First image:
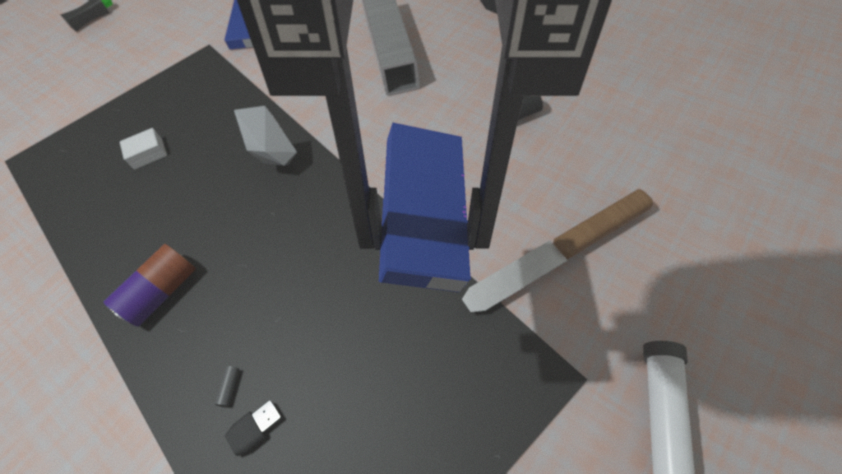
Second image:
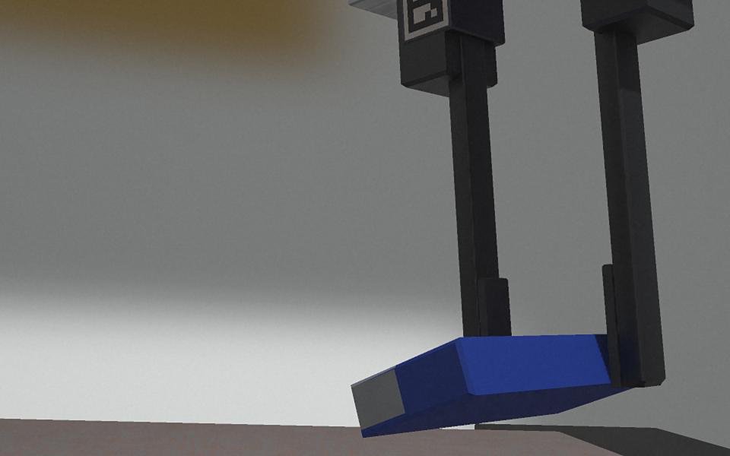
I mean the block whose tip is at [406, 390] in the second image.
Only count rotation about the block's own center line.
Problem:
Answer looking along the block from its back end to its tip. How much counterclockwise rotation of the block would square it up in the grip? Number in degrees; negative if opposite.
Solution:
16

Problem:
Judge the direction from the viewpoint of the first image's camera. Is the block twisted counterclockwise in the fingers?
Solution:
No

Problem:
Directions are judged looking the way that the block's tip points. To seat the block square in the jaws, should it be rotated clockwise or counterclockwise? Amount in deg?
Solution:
Counterclockwise, 16 degrees

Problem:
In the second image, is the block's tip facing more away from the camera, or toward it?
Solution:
Toward
